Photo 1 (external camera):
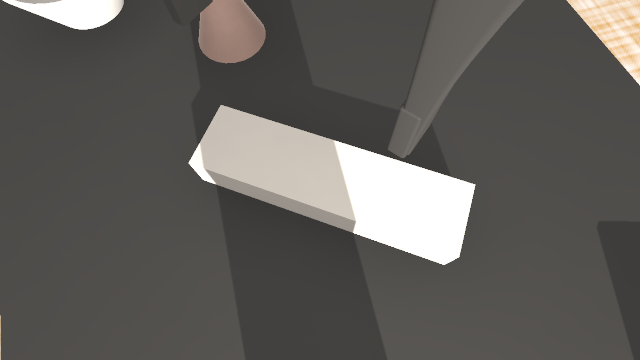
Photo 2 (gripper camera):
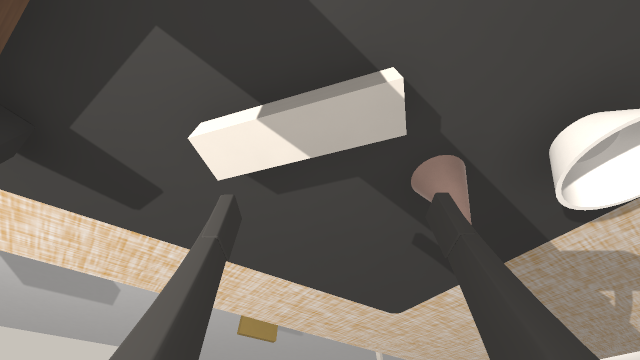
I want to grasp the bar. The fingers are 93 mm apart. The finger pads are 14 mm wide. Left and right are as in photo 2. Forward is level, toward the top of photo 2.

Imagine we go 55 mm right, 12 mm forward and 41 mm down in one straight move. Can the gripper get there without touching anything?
Yes
